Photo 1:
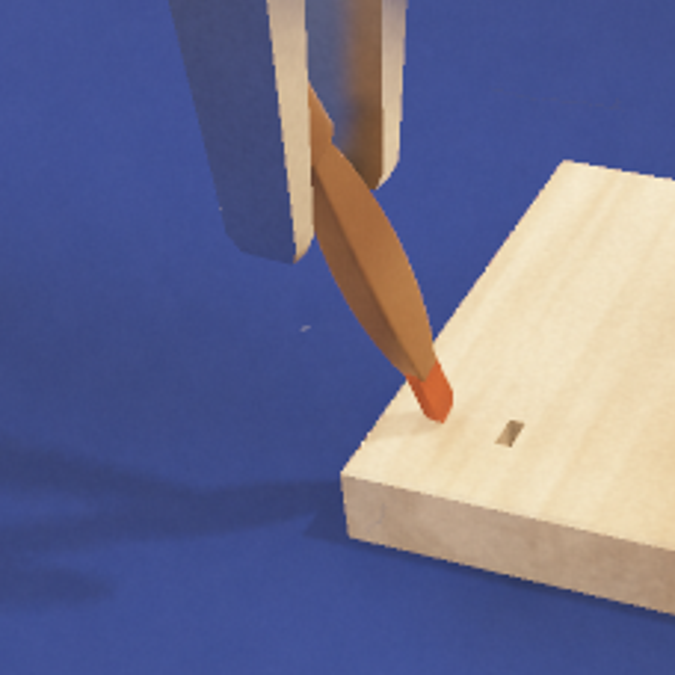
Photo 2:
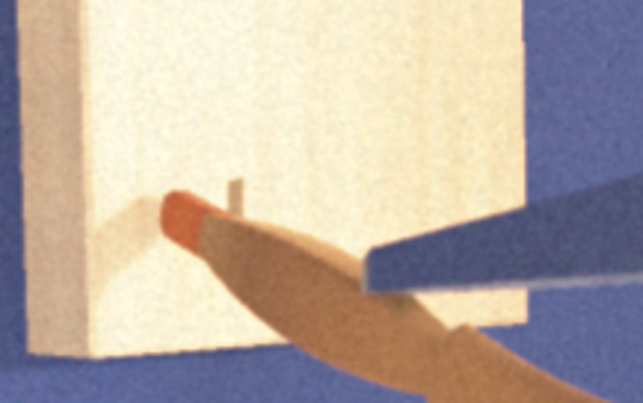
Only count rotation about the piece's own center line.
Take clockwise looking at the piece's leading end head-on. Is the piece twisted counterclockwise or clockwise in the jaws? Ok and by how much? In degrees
counterclockwise, 2.0°

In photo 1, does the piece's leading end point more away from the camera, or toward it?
away
